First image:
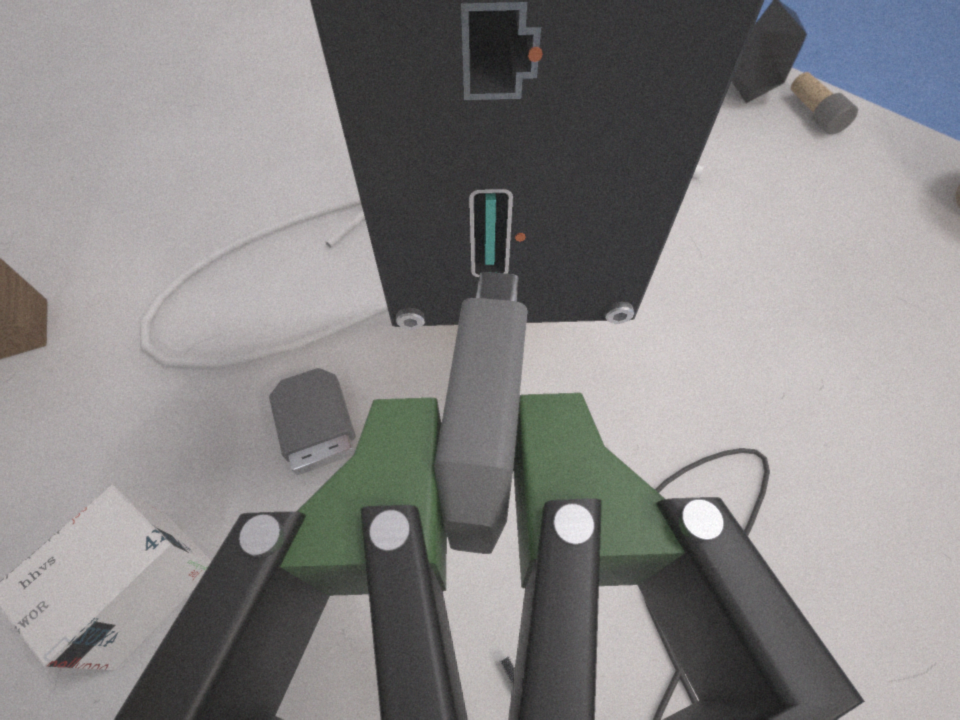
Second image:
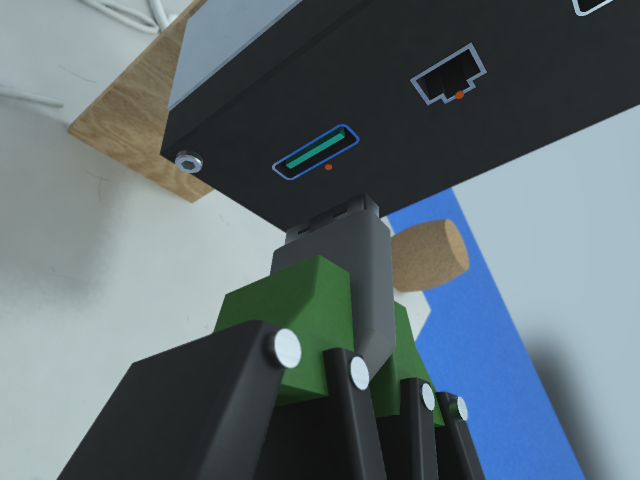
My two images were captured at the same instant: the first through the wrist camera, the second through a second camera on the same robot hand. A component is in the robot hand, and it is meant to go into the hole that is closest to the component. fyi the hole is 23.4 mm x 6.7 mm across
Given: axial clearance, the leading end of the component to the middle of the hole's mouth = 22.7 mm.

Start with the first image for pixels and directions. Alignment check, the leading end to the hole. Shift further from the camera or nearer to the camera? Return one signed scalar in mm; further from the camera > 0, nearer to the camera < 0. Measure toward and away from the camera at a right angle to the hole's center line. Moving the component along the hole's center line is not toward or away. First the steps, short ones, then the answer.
The first image: leading end at (497, 314), hole at (490, 237)
The second image: leading end at (330, 219), hole at (314, 154)
Let g be the gap along the axis, d the offset away from the first image's camera, and s the offset to the right in the first image
s ≈ 0.6 mm
In the first image it looks 13.5 mm out along the axis: 0.72 g + 0.7 d = 13.5
In the second image it looks 3.3 mm across the axis (right is positive): -0.76 d + 0.65 s = 3.3
Solving: g = 22.5 mm, d = -3.8 mm
=> 3.8

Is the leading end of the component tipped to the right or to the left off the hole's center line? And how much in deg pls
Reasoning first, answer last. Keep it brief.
Leading end at (497, 314)
30 mm back along its center line: (477, 476)
If it were straight, that would be at (507, 477)
The difference has a component of 30.0 px to the left
At about 6.72 px/mm, that's 30.0 / 6.72 = 4.5 mm
Its back end leans asin(4.5 / 30) = 9° that way, so its leading end points to the right
=> Right, 9°

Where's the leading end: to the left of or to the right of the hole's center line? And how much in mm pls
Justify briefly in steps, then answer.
Leading end at (497, 314), hole at (490, 237)
Gap along the axis ≈ 22.7 mm
Pushed straight in, it lands at (492, 223)
Its miss has a component of 2.7 px to the right
Scale that way ≈ 4.92 px/mm
Offset = 2.7 / 4.92 = 0.5 mm
=> Right, 0.5 mm

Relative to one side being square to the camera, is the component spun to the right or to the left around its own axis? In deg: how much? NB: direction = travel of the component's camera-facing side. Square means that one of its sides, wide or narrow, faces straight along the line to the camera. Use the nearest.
Left, 3°

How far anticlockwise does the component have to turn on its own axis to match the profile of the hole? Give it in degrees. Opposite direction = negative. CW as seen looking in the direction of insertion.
0
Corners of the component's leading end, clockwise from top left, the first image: (479, 270), (518, 273), (512, 351), (480, 347)
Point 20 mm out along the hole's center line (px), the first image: (494, 315)
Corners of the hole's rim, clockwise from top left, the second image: (272, 166), (343, 124), (358, 140), (289, 179)
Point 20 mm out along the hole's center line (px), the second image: (316, 216)
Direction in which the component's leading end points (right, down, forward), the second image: [0.06, -0.78, 0.62]
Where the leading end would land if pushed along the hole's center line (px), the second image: (326, 147)

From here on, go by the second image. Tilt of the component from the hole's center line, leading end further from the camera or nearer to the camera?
Further

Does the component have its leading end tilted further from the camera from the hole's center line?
Yes
